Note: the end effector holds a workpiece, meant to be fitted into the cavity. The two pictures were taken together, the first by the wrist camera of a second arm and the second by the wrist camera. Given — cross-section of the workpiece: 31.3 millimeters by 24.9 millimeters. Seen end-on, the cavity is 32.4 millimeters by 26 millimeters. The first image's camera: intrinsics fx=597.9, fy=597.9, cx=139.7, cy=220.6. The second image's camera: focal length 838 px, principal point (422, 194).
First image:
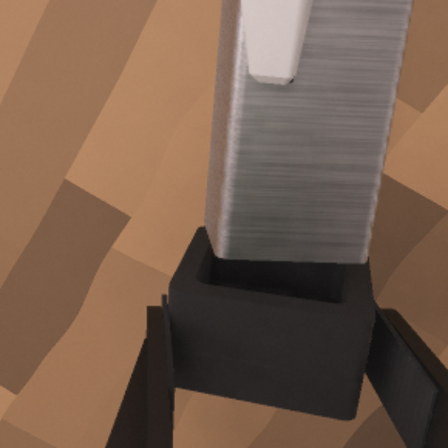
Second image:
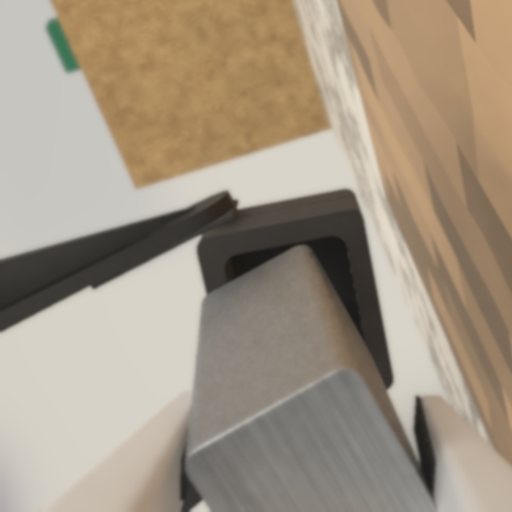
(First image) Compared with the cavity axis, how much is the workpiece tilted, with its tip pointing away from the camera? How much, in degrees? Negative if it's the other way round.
-5
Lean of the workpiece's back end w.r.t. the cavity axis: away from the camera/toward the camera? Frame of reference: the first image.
Away
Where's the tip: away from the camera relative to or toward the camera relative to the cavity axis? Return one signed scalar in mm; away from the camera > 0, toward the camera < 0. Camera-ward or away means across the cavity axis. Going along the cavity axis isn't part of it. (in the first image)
-2.0
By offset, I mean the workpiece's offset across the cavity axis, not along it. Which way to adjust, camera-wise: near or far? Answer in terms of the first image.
Far.
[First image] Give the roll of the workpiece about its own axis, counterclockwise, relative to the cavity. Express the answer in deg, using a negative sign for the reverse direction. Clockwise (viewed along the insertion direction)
17
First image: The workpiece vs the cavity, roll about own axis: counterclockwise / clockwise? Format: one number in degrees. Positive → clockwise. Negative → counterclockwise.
-17
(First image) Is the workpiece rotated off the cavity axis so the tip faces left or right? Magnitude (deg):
Left, 1°
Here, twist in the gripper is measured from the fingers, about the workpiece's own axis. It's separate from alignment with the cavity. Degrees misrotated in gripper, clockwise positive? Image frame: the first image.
-30°
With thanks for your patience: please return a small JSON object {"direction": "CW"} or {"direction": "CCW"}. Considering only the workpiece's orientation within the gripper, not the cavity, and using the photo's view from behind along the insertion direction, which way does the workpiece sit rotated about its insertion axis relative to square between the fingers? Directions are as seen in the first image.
{"direction": "CCW"}
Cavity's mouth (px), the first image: (274, 265)
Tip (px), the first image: (279, 239)
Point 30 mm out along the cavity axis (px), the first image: (288, 137)
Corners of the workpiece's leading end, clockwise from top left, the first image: (202, 218), (332, 223), (371, 264), (215, 259)
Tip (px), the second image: (289, 333)
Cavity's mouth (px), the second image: (298, 317)
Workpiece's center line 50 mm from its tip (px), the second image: (312, 448)
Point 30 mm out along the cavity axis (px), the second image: (298, 371)
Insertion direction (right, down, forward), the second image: [-0.14, -0.19, 0.97]
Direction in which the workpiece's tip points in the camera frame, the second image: [-0.22, -0.18, 0.96]
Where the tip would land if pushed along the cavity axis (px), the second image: (289, 321)
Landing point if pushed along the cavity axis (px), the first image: (276, 270)
